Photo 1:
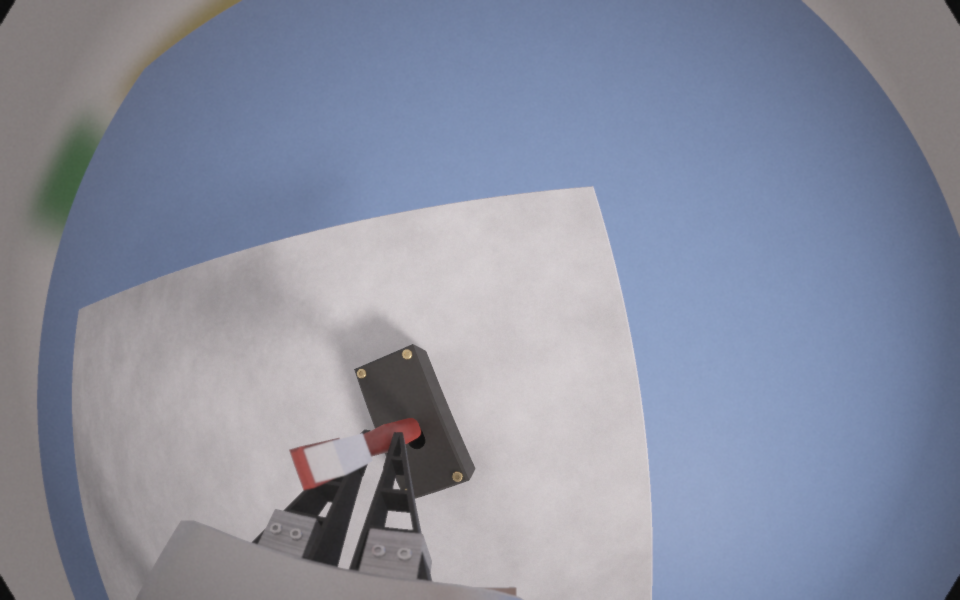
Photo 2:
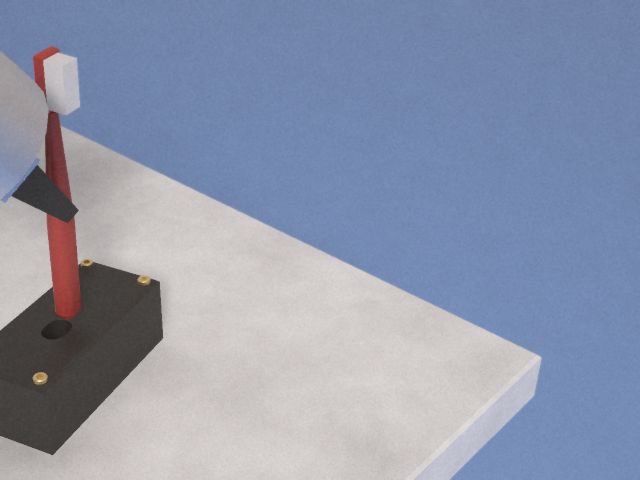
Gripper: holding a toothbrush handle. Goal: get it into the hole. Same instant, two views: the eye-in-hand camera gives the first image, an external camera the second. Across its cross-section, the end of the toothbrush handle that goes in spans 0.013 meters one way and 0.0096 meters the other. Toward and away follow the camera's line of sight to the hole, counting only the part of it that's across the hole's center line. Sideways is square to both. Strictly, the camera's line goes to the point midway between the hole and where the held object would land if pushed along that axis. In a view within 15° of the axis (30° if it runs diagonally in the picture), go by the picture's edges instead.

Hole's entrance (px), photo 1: (415, 437)
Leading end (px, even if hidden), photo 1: (413, 427)
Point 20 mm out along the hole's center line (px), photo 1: (405, 441)
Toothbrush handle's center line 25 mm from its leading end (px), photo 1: (403, 431)
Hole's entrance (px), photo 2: (56, 329)
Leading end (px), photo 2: (68, 314)
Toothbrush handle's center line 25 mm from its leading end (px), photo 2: (65, 271)
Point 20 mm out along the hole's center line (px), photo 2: (51, 294)
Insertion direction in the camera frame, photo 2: [-0.04, 0.85, 0.53]
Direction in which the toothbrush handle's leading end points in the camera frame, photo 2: [-0.08, 0.82, 0.56]
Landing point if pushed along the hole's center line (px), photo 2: (70, 324)
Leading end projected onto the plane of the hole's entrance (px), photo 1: (415, 427)

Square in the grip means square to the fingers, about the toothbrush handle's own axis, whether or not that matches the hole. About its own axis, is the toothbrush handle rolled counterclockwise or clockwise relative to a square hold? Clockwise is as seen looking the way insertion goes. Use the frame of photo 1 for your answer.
Counterclockwise

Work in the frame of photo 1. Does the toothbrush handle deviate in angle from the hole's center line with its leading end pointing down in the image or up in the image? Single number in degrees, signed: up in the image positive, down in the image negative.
1

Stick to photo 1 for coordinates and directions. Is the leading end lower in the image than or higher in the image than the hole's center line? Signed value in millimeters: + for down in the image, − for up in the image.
-6.1

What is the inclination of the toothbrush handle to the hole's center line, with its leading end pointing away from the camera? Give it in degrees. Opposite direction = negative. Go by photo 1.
3

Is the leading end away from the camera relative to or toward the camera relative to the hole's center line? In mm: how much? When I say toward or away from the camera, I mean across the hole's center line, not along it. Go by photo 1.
Toward, 3.0 mm

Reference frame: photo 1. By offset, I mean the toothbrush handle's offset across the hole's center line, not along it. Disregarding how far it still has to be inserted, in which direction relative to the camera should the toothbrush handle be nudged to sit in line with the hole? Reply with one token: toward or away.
away

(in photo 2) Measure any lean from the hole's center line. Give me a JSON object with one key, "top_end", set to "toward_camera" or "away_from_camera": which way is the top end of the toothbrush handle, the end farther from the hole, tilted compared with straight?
{"top_end": "toward_camera"}

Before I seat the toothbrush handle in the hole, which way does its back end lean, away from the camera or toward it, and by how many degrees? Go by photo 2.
Toward the camera, by 3 degrees.
